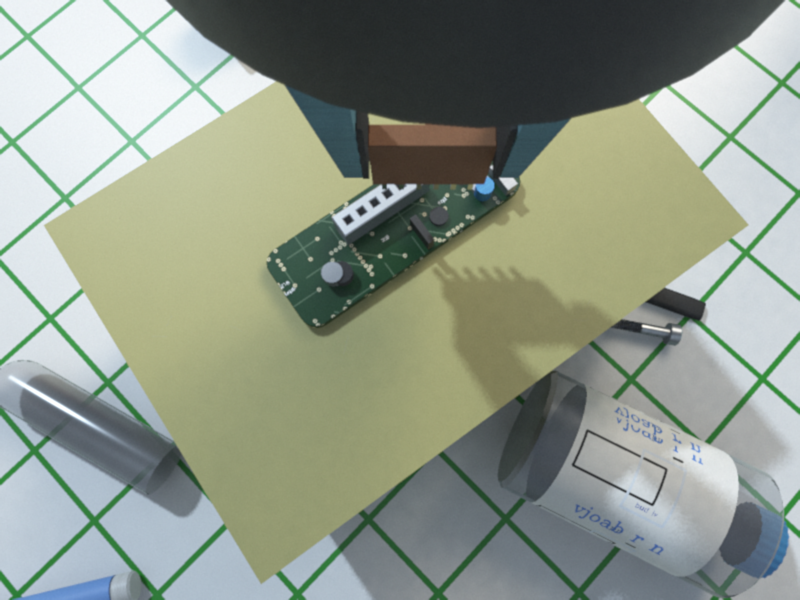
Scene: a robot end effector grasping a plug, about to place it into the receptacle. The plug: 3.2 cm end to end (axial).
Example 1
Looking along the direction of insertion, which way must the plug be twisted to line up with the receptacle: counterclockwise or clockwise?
counterclockwise

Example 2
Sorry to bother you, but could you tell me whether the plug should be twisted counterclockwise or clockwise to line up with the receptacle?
Counterclockwise

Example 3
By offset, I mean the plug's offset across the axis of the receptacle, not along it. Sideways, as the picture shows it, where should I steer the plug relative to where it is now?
Further left

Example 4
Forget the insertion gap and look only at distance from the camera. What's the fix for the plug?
Move it away from the camera.

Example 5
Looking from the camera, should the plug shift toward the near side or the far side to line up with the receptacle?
Far side
